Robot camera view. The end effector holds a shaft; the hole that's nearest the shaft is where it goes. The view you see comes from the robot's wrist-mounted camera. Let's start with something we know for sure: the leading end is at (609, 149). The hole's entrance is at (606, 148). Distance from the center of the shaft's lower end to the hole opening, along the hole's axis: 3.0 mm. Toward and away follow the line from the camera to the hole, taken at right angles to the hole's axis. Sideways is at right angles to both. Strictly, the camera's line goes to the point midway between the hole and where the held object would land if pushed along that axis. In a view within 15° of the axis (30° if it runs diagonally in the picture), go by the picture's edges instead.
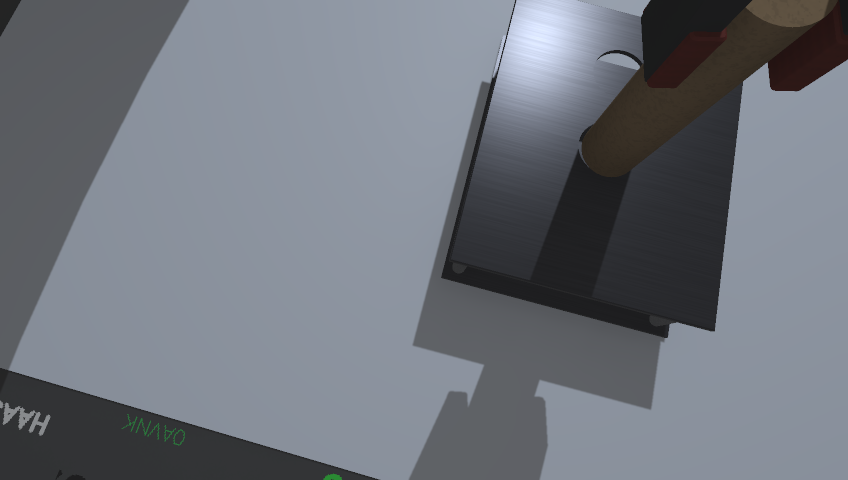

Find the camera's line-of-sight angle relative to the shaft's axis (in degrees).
27
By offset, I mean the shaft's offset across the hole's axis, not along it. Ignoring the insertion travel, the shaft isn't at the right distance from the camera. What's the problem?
It's too close to the camera.
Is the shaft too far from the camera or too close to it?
Too close to the camera, by 1.4 mm.
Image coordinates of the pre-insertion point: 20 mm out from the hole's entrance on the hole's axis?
(630, 122)
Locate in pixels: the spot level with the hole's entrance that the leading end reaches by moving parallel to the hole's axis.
(606, 153)
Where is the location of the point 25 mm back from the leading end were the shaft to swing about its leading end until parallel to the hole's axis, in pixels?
(642, 116)
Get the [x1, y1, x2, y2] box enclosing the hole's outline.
[578, 122, 634, 175]
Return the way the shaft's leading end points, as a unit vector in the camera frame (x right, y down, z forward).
[0.00, 0.19, 0.98]
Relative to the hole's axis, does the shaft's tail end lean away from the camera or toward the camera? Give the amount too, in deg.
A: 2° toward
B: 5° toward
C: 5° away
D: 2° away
B
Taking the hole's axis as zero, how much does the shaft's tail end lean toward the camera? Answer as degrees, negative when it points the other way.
5
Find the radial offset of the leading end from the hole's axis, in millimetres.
1.8
